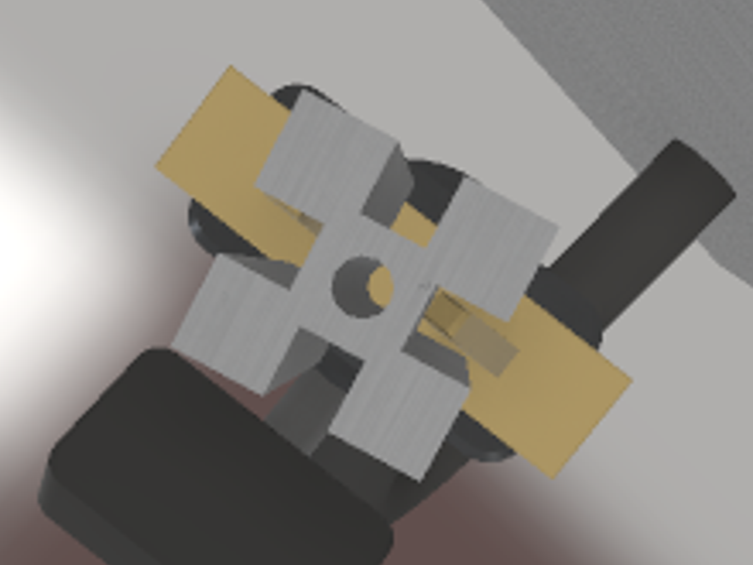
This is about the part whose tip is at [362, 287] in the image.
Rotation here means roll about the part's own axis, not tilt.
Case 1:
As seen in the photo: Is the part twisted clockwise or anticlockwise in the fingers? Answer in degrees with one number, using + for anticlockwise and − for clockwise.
10
